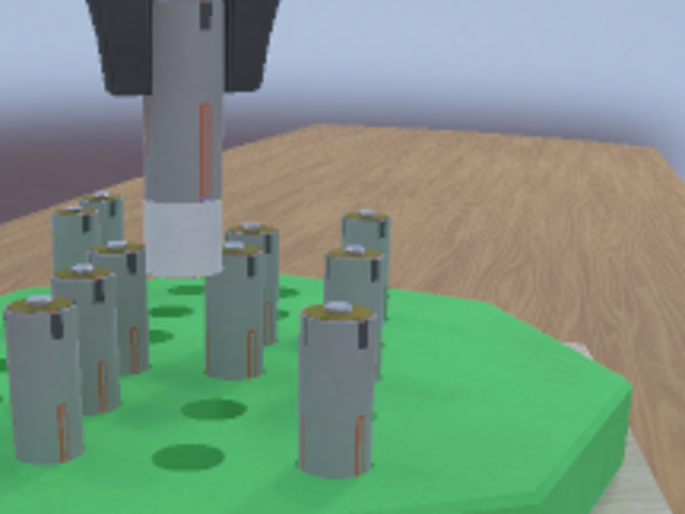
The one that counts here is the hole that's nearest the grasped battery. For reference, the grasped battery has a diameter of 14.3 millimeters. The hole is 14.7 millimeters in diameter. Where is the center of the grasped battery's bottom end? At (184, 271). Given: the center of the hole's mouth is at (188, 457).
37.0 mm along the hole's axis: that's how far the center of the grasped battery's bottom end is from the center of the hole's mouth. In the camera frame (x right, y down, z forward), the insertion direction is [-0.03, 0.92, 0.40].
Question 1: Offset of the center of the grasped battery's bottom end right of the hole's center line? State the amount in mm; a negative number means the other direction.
0

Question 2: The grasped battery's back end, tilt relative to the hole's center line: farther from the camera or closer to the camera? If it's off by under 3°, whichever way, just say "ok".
ok

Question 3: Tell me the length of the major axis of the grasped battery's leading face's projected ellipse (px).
77 px

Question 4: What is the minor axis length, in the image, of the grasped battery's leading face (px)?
16 px

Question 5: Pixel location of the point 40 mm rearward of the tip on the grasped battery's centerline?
(183, 55)

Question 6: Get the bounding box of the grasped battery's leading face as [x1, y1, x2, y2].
[146, 264, 222, 280]

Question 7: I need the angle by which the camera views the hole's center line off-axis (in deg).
68.3°

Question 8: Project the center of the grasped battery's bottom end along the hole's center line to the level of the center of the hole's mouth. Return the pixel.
(188, 457)

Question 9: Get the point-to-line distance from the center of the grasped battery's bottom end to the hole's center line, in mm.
0 mm
